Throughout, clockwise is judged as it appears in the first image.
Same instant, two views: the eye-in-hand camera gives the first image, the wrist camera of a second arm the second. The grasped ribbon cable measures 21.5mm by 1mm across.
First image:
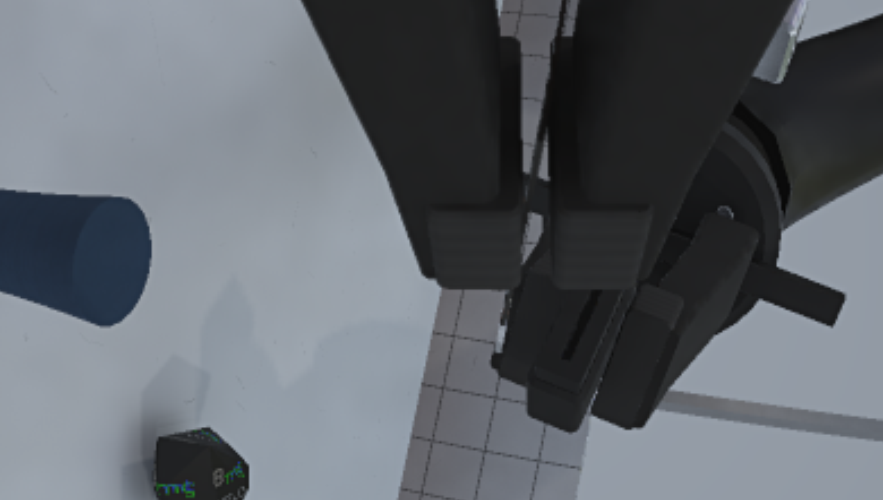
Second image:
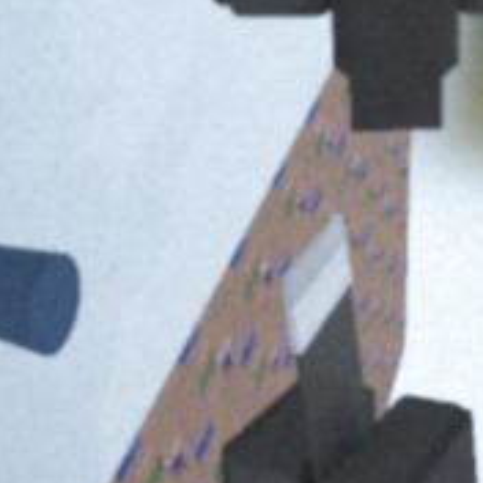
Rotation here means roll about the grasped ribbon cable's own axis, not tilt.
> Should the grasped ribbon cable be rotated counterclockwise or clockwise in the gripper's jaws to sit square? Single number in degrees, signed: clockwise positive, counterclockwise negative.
-9

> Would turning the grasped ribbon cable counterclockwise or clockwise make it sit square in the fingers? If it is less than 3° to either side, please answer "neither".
counterclockwise
